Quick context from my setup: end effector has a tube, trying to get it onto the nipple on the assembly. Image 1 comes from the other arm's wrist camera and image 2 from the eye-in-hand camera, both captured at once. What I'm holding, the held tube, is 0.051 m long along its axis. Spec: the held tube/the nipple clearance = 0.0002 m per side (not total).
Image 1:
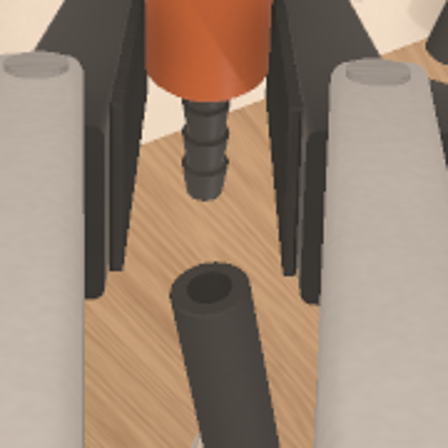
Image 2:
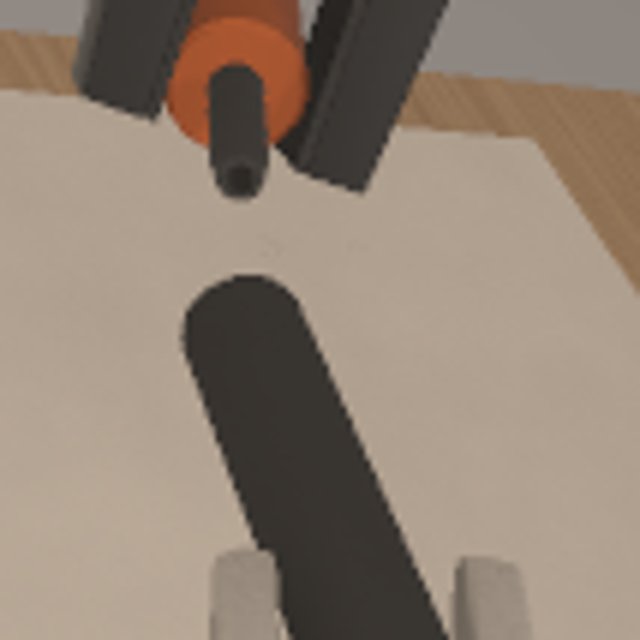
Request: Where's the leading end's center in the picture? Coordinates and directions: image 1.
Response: [209, 287]

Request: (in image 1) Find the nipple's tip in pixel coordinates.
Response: [204, 188]

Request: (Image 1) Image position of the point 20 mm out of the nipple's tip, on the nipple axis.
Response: [201, 324]

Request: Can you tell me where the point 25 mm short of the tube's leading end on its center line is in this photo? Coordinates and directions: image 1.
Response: [241, 443]

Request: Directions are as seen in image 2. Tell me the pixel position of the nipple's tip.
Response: [240, 179]

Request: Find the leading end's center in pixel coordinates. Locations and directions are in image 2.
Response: [241, 328]

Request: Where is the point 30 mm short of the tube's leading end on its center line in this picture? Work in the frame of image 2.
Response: [338, 565]

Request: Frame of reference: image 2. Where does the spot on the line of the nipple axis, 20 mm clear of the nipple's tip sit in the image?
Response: [247, 310]

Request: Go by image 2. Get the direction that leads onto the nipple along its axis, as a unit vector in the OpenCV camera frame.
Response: [-0.07, -0.64, 0.77]

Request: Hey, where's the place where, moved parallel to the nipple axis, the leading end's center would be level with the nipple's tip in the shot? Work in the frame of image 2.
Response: [236, 215]

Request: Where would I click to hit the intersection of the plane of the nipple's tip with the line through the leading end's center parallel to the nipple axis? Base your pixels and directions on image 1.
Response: [212, 169]

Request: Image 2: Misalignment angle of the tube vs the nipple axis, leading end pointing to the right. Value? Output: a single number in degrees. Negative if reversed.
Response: -10

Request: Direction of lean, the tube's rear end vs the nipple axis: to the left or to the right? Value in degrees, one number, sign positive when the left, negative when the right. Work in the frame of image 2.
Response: -10

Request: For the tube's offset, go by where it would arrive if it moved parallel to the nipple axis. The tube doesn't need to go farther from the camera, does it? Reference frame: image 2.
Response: No, it doesn't.

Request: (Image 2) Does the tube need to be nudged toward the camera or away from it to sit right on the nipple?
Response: Toward it

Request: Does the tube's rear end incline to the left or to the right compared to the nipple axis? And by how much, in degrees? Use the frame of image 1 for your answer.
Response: right, 10°
